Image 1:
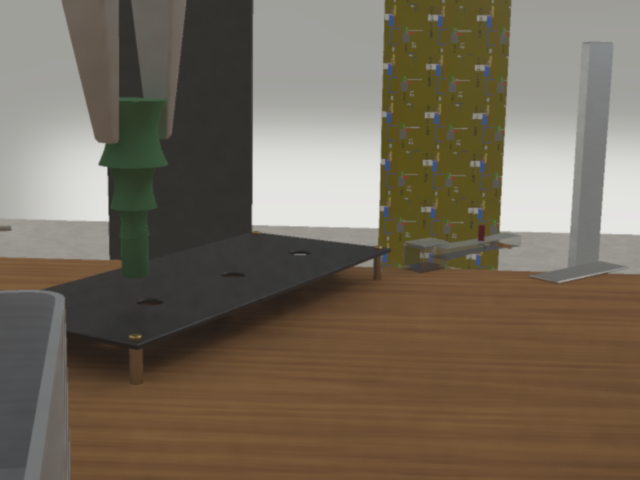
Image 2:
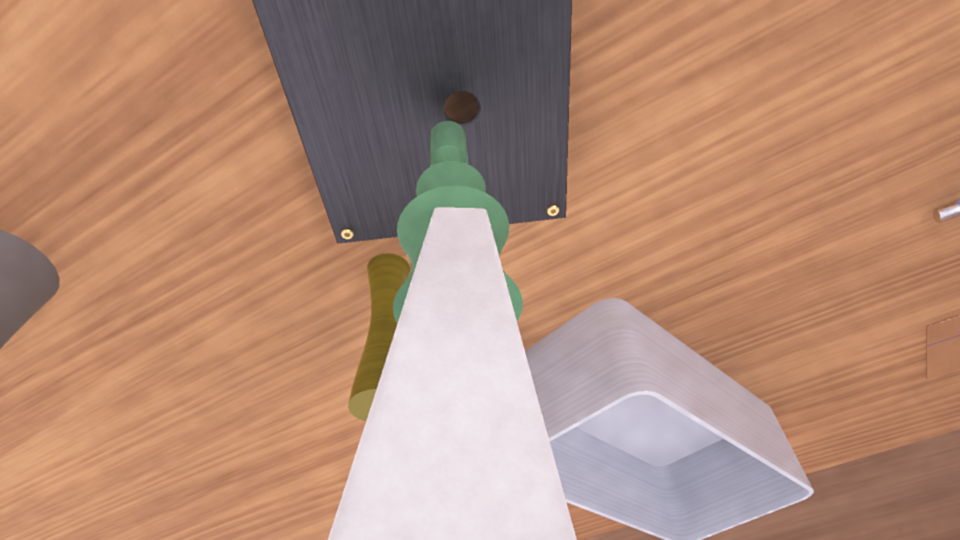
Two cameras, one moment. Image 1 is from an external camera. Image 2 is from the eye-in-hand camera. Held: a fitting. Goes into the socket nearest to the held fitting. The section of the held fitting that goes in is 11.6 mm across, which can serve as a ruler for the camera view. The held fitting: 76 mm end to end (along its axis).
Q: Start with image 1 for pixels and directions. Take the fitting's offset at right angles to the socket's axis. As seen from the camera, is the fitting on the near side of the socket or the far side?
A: far
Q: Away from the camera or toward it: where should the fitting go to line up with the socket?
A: Toward it
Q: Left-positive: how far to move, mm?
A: -6 mm
